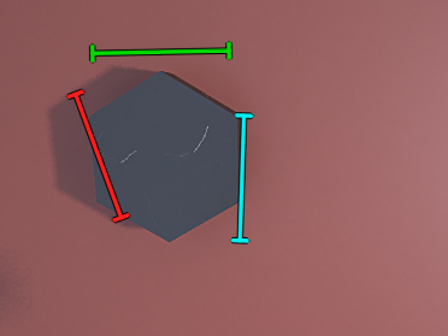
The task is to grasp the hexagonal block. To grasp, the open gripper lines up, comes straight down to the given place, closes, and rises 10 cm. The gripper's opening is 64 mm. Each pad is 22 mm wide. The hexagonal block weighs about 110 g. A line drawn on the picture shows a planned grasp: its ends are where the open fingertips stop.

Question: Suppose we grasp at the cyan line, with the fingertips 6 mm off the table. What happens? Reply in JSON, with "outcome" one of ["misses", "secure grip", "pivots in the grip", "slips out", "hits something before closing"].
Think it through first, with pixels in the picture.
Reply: Open fingertips: (239, 240) and (243, 115)
Way in: a finger hits the hexagonal block at (216, 113).
Answer: {"outcome": "hits something before closing"}
